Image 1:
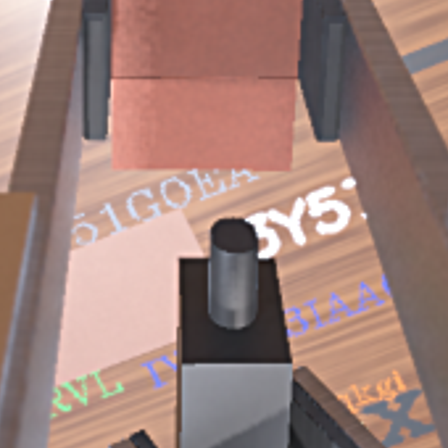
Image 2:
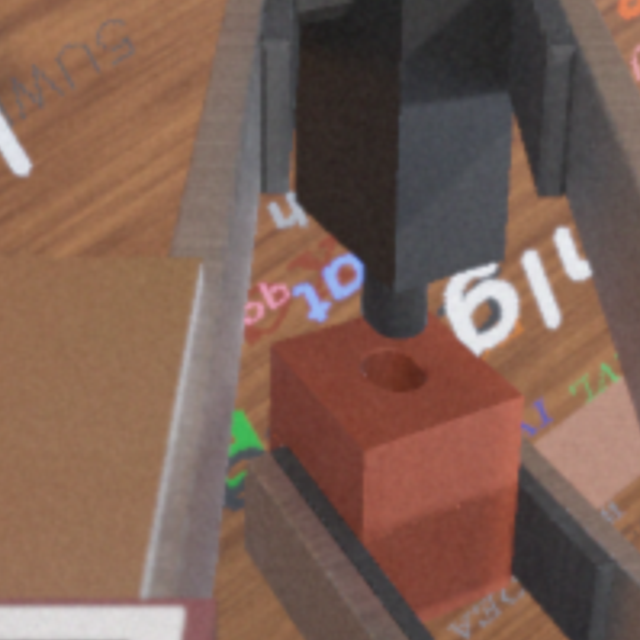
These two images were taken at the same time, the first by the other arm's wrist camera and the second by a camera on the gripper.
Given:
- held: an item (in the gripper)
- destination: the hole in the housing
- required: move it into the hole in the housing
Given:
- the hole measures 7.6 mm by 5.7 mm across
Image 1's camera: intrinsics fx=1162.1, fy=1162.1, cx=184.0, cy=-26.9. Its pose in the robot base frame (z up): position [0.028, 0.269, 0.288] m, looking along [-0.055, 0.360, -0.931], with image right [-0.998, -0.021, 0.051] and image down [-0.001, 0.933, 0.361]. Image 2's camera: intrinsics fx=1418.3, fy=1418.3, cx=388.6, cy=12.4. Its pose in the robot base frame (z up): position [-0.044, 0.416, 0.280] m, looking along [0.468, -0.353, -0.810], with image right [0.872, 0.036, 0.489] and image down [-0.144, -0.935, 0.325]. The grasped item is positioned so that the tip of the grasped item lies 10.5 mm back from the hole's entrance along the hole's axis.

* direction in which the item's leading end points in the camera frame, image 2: [-0.02, 0.94, 0.34]
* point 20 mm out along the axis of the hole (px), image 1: [193, 272]
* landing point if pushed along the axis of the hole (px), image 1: [238, 150]
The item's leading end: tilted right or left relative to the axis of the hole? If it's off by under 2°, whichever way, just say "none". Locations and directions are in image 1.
none
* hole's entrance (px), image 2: [393, 368]
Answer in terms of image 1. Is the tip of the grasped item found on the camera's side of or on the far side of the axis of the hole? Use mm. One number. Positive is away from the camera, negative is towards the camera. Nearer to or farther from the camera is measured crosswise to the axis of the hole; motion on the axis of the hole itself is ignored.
-6
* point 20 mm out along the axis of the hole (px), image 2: [399, 194]
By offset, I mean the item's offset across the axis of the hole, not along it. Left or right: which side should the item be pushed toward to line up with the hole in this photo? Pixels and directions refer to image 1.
left
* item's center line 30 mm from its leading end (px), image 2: [402, 25]
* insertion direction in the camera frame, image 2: [-0.03, 0.94, 0.34]
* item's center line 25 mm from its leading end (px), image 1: [227, 414]
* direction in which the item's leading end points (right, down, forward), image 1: [0.02, -0.93, -0.37]
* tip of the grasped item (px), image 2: [393, 319]
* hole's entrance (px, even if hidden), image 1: [197, 121]
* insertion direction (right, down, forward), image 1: [0.02, -0.93, -0.37]
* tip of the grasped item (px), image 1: [234, 234]
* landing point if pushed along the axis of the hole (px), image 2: [390, 412]
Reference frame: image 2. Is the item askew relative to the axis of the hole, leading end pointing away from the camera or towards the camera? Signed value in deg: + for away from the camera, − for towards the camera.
0
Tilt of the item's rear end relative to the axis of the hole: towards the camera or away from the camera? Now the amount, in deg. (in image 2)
0°
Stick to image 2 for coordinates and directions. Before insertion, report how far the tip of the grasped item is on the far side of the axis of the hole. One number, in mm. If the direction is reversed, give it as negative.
-7
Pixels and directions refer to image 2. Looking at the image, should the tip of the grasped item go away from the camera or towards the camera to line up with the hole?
away
